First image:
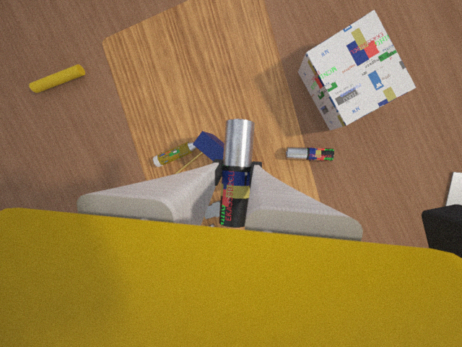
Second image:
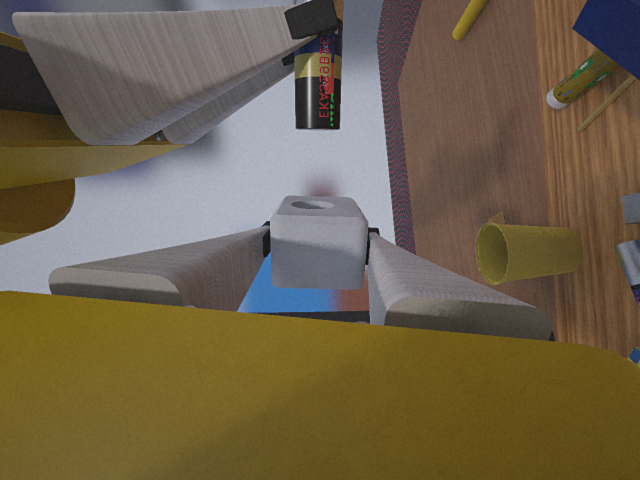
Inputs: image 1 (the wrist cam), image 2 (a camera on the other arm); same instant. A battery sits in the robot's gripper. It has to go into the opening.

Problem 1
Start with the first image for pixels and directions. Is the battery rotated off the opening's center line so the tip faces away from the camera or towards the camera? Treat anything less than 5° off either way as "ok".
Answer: ok

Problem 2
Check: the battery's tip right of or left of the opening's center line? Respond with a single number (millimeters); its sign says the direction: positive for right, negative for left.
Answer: -1.0

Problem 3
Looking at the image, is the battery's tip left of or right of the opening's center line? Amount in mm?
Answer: 1.0 mm left

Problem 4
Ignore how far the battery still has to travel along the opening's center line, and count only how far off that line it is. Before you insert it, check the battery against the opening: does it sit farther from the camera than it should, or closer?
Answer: Farther

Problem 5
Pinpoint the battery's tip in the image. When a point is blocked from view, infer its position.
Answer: [233, 223]

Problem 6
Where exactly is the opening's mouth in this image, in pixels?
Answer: [231, 272]

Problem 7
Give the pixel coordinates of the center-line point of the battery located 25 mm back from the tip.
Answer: [235, 185]

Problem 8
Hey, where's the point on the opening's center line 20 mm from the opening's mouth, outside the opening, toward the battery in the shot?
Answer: [233, 241]

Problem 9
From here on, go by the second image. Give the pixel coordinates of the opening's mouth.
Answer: [312, 204]

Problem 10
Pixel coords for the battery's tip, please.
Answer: [317, 129]

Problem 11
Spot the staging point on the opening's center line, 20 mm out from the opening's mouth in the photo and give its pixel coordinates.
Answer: [313, 157]

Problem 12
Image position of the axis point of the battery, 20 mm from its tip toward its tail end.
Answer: [318, 75]

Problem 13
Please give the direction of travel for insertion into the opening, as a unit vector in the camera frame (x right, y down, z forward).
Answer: [-0.03, 0.95, 0.31]

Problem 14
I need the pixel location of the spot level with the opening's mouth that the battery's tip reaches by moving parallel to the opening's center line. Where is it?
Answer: [315, 204]

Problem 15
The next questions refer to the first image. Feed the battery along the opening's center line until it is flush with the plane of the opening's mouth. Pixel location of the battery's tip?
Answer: [229, 271]
